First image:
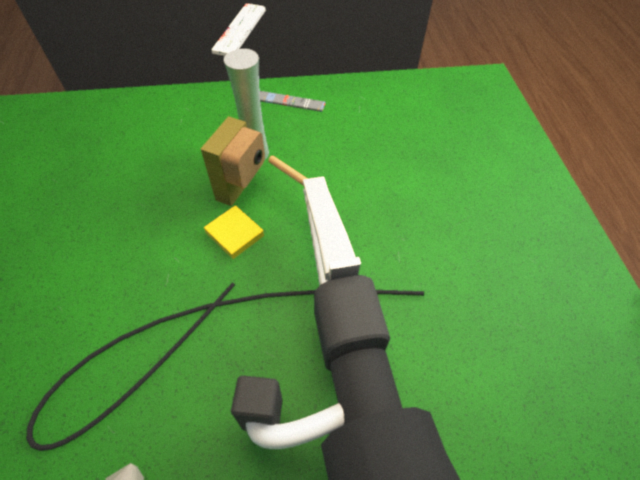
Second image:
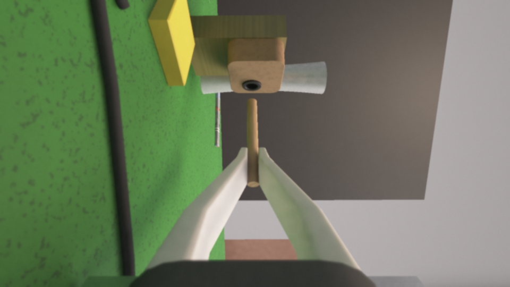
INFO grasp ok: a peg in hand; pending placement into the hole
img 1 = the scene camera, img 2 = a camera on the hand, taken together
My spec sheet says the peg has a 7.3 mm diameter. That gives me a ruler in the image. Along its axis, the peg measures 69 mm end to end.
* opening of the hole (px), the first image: x=259, y=157
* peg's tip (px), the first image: x=271, y=159
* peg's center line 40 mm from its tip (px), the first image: x=302, y=180
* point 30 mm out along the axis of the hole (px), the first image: x=287, y=167
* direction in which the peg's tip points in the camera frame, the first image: [-0.75, -0.55, 0.37]
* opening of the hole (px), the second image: x=251, y=86
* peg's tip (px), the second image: x=251, y=101
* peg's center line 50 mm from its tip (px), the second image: x=252, y=157
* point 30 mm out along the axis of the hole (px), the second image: x=251, y=123
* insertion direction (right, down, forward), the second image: [-0.01, -0.95, 0.32]
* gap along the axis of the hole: 11.4 mm
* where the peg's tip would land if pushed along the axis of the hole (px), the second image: x=251, y=88
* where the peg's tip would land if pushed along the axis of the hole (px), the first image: x=260, y=155

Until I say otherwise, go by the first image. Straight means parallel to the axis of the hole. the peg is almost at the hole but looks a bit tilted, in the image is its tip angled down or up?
its tip is angled up.

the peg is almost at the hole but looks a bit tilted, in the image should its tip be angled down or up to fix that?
its tip should be angled down.

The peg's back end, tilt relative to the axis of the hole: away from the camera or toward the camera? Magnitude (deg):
toward, 12 deg

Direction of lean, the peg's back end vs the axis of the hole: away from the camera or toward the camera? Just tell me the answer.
toward

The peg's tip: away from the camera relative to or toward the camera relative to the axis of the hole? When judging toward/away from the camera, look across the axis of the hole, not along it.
away

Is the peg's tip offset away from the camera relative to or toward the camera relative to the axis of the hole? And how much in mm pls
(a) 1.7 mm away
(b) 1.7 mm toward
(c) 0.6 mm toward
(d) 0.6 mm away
a

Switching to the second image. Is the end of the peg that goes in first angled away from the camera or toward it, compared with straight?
away

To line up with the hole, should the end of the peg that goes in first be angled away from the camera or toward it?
toward
